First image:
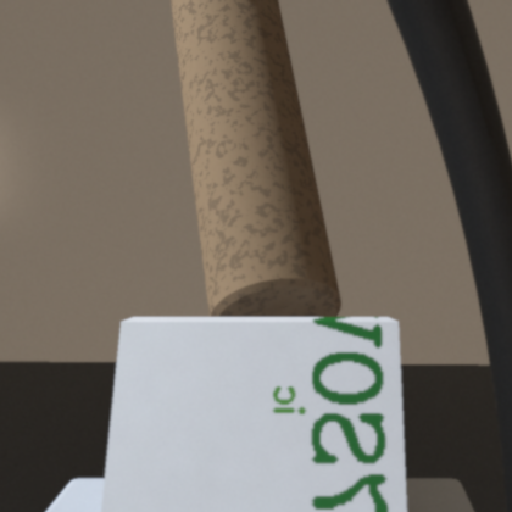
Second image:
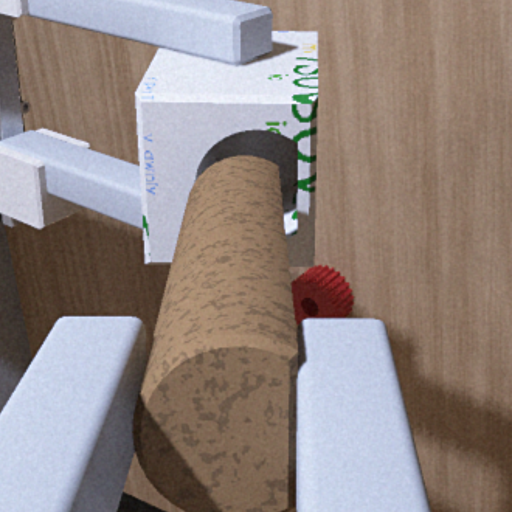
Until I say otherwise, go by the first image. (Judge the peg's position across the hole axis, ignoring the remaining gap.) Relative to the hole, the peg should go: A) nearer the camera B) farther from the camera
B
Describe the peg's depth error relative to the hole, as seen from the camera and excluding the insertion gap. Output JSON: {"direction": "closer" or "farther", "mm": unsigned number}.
{"direction": "closer", "mm": 2.5}
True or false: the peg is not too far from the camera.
True
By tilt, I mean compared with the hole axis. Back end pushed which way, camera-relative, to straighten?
Toward the camera.
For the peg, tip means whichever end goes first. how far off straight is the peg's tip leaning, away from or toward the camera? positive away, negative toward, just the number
-4°
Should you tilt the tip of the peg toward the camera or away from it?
away
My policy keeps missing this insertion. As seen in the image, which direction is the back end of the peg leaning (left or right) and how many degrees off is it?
Left, 9 degrees
